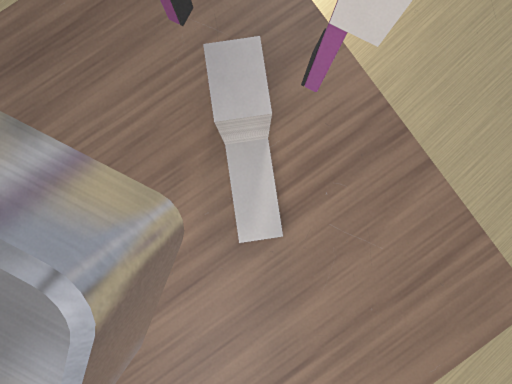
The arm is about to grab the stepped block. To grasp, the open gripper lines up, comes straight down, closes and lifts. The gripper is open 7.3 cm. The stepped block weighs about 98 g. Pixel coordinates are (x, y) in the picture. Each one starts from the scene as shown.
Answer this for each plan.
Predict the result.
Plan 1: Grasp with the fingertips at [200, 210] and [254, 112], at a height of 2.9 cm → A finger hits the stepped block on the way in.
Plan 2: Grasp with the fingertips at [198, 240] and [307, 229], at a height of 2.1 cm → The fingers miss it, and close on air.
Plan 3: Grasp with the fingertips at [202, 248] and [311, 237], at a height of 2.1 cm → The fingers miss it, and close on air.
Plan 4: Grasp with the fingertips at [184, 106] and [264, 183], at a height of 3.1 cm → A finger catches its edge, and pushes it aside.
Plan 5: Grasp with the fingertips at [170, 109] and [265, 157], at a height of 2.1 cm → It slips out as the fingers close.
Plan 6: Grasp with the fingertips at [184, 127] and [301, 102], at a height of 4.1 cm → It's held firmly, and lifts cleanly.
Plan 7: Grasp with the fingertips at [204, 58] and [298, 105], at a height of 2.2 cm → It slips out as the fingers close.
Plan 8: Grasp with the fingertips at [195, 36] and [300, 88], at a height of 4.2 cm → It slips out as the fingers close.
